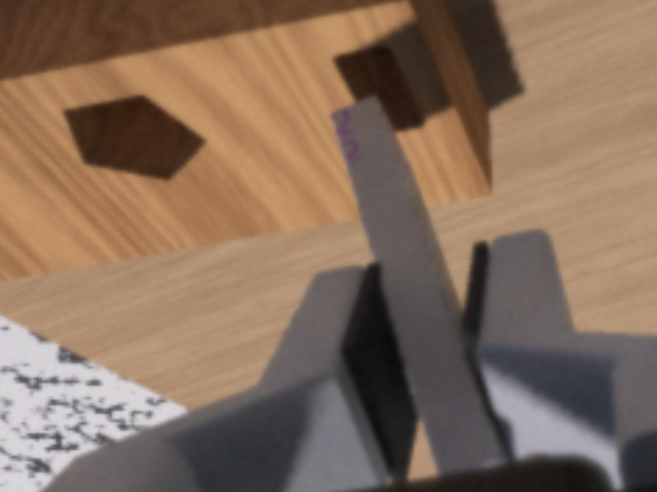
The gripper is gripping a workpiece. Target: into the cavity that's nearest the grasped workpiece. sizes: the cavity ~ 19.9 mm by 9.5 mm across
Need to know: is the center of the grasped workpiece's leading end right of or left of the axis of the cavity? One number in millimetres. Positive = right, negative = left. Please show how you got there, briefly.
Leading end at [372, 141], cavity at [381, 92]
Gap along the axis ≈ 8.8 mm
Pushed straight in, it lands at [374, 98]
Its miss has a component of 6.8 px left
Scale that way ≈ 6.38 px/mm
Offset = 6.8 / 6.38 = 1.1 mm
Answer: -1.1

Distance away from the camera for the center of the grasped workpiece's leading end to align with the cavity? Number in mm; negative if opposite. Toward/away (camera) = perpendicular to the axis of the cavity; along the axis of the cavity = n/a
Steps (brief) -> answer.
Leading end at [372, 141], cavity at [381, 92]
Gap along the axis ≈ 8.8 mm
Pushed straight in, it lands at [374, 98]
Its miss has a component of 6.0 px away from the camera
Scale that way ≈ 4.22 px/mm
Offset = 6.0 / 4.22 = 1.4 mm
Answer: -1.4

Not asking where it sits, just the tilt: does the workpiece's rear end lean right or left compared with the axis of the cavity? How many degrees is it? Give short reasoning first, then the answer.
Leading end at [372, 141]
50 mm back along its center line: [458, 403]
If it were straight, that would be at [359, 442]
The difference has a component of 95.6 px right
At about 7.94 px/mm, that's 95.6 / 7.94 = 12.0 mm
Its rear end leans asin(12.0 / 50) = 14° that way, so its leading end points left
Answer: right, 14°

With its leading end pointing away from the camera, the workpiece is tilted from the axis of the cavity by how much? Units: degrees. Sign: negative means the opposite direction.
9

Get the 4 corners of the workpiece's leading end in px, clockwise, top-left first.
[333, 112], [372, 96], [408, 167], [372, 182]

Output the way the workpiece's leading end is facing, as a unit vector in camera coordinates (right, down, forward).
[-0.33, -0.72, 0.62]

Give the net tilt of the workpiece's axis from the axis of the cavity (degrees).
16°
